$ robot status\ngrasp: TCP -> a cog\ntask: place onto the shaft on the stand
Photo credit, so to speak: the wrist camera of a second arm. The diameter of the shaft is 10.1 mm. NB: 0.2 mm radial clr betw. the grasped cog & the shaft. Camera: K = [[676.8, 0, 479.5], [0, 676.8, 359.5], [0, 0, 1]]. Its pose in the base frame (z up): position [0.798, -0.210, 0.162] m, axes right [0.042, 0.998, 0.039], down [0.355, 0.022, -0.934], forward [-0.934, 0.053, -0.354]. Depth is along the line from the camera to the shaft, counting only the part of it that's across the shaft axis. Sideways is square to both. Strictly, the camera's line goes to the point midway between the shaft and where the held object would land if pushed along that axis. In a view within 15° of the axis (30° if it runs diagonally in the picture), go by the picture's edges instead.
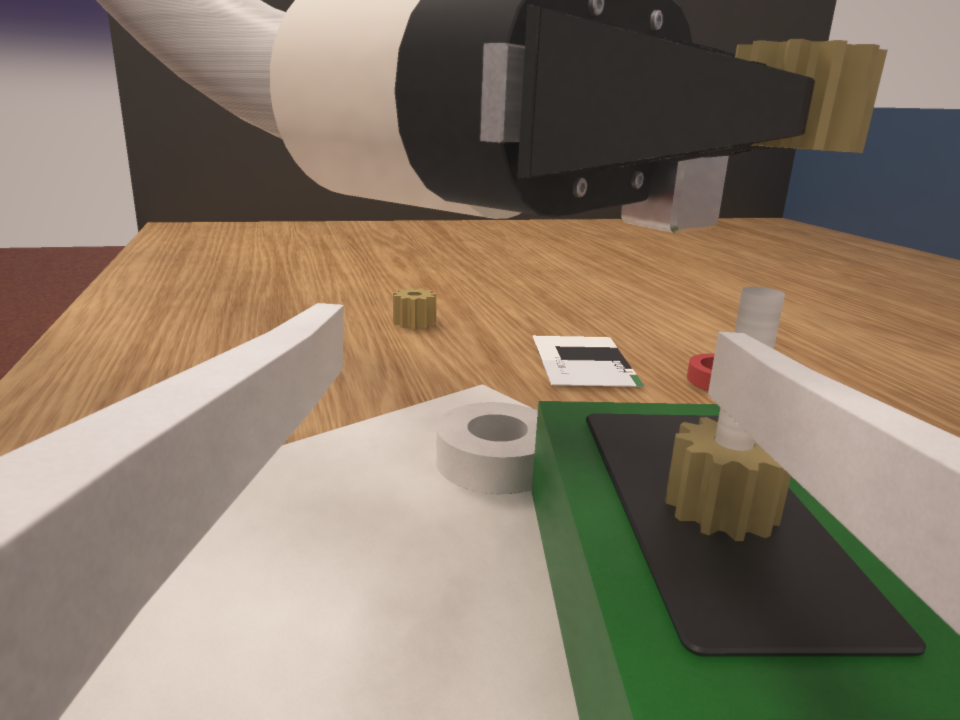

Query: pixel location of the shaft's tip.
[763, 291]
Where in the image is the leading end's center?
[788, 147]
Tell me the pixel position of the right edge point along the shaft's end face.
[784, 294]
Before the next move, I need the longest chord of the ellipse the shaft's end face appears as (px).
43 px
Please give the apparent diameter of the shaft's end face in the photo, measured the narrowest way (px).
9 px
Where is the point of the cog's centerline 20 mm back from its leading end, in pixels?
[807, 55]
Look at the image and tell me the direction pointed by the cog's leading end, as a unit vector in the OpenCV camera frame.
[-0.07, 0.94, 0.32]
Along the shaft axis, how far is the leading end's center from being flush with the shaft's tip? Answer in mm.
34.7 mm
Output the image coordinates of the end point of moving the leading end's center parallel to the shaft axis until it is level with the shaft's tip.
[761, 290]
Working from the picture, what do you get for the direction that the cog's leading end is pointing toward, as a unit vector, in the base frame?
[0.03, -0.03, -1.00]
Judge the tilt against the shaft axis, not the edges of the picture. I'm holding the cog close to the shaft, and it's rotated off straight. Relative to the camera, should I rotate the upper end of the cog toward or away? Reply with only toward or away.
toward
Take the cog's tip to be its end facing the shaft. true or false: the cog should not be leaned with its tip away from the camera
false
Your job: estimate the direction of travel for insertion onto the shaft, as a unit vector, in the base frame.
[0.00, 0.00, -1.00]
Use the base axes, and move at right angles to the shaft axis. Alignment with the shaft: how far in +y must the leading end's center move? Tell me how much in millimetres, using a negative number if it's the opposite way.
0.0
